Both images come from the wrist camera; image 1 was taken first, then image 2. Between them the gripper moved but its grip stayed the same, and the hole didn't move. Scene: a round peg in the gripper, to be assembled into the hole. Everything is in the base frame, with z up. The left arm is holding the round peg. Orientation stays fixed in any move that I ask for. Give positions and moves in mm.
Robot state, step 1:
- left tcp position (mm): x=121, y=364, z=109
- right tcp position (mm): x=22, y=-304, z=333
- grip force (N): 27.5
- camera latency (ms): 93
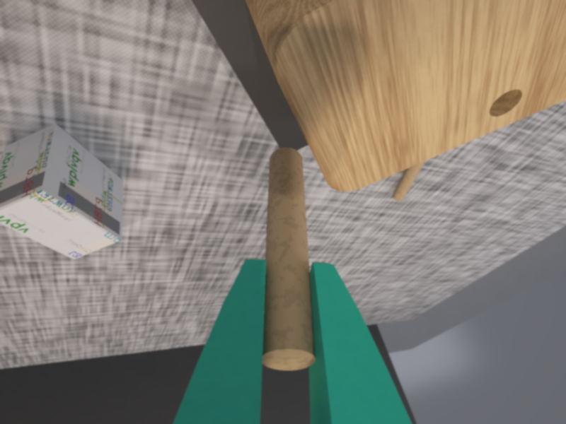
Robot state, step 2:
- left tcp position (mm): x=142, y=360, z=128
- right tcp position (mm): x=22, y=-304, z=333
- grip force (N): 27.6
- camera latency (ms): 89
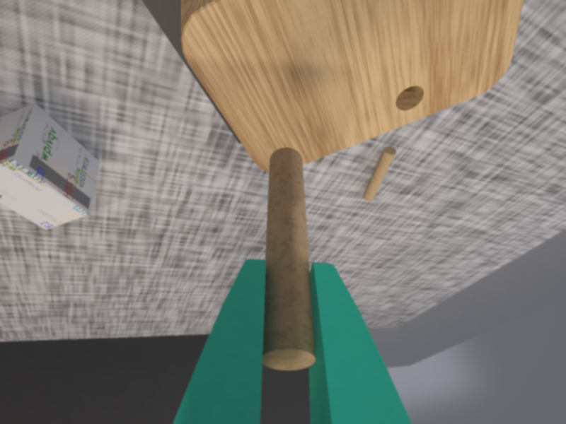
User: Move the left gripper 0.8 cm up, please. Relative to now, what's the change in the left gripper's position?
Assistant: x=0, y=0, z=8

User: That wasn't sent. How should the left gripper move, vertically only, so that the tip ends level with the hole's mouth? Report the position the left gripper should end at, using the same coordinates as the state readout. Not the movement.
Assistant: x=142, y=360, z=107
